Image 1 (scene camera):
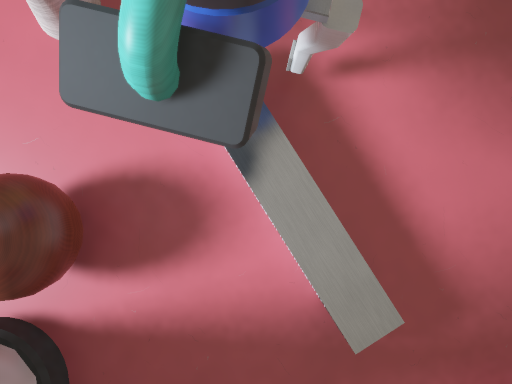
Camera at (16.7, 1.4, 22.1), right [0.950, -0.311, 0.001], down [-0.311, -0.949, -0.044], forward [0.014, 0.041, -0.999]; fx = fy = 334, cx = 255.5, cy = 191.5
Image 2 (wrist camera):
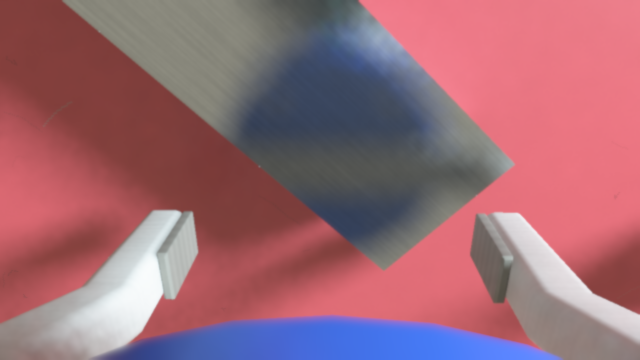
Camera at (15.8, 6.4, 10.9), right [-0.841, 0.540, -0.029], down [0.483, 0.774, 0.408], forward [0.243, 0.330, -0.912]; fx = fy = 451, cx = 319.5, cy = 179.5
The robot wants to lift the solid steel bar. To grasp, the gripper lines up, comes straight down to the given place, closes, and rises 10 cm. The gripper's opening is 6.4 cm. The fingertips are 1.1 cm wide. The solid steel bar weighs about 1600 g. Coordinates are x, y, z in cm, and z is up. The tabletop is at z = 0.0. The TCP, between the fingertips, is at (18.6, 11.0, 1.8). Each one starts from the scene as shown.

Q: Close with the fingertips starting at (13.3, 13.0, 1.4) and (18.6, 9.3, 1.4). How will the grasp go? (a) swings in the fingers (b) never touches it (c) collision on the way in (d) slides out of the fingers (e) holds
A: c

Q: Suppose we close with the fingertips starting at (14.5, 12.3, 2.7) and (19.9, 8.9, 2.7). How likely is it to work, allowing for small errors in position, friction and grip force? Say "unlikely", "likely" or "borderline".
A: unlikely
